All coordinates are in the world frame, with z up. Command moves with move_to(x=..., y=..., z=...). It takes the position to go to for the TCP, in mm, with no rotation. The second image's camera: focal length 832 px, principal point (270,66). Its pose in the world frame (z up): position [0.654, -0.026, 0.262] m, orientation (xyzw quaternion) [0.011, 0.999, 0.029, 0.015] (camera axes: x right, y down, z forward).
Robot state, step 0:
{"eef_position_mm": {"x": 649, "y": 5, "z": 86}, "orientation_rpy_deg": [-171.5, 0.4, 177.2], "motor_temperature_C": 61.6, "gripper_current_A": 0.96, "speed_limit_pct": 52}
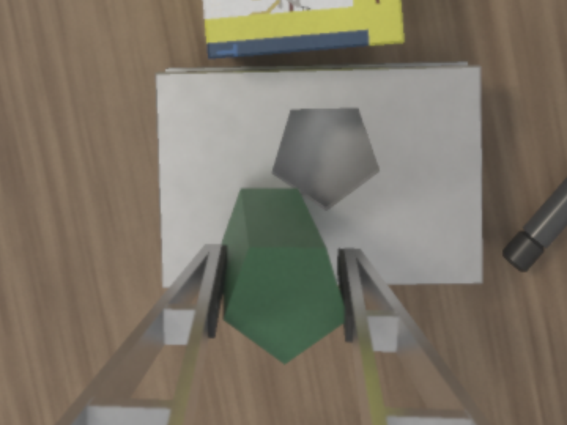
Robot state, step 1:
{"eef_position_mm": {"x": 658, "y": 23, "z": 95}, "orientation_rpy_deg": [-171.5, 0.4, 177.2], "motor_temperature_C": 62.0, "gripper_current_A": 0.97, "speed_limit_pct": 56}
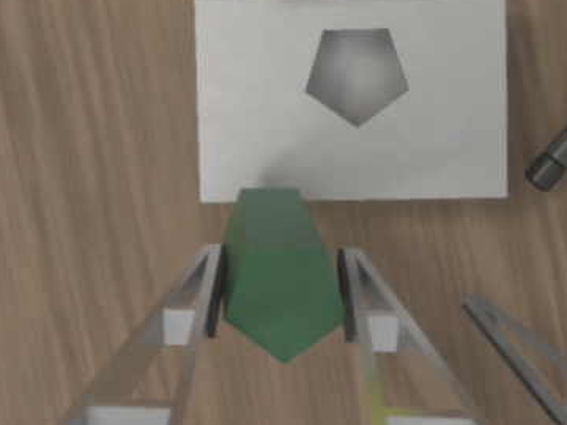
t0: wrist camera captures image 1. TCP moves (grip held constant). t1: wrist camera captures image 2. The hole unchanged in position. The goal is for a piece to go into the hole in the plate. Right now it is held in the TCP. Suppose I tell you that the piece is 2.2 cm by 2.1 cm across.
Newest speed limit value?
56%
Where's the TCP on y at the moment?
23
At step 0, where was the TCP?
{"x": 649, "y": 5, "z": 86}
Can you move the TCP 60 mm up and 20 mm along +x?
move_to(x=678, y=23, z=155)
